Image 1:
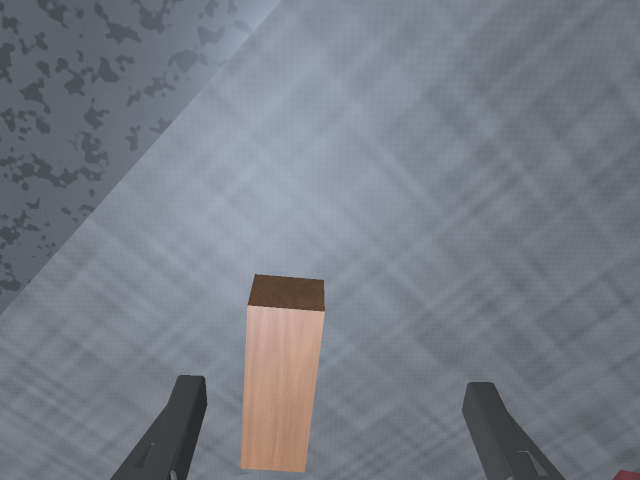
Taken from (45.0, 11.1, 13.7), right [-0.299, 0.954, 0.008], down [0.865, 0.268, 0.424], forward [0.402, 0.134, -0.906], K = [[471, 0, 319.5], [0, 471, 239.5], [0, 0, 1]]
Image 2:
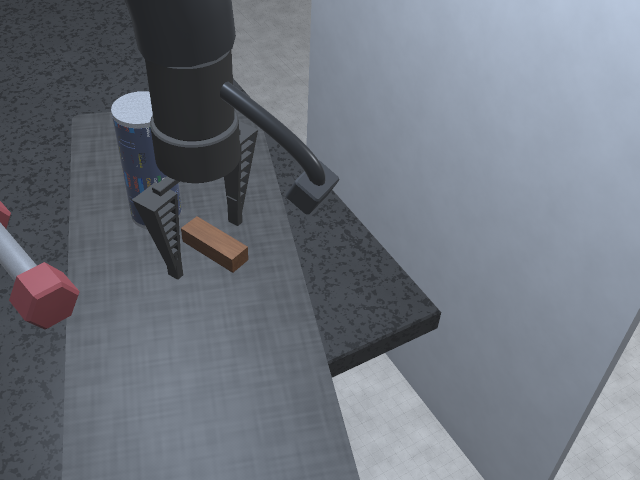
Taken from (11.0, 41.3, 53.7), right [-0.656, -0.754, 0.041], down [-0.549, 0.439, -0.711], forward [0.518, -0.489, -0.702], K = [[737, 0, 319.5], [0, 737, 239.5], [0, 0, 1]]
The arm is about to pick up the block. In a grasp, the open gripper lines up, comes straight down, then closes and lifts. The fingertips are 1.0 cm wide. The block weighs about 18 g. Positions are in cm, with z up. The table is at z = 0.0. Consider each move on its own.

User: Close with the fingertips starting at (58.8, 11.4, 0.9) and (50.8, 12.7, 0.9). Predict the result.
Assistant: It slips out as the fingers close.

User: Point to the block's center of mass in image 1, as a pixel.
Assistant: (280, 377)

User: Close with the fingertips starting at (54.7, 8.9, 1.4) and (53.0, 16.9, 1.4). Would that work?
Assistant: Yes

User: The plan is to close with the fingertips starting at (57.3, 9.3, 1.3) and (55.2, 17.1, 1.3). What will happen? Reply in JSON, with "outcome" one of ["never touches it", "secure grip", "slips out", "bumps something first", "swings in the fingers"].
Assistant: {"outcome": "secure grip"}

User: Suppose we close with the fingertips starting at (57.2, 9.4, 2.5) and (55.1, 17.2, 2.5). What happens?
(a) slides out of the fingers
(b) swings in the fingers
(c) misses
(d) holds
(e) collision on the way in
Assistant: c

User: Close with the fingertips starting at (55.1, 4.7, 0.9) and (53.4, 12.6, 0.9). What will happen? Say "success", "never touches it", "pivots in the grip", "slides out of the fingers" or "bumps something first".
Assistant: bumps something first

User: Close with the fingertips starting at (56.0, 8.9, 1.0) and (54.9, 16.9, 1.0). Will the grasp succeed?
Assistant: Yes

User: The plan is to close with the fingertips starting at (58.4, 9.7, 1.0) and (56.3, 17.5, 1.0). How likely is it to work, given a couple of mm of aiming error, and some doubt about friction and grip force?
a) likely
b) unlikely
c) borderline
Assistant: a

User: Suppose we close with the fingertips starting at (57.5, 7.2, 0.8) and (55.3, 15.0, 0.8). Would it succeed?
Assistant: Yes

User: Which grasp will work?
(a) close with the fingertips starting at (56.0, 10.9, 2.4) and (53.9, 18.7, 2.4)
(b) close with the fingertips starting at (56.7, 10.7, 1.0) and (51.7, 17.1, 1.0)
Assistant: (b)
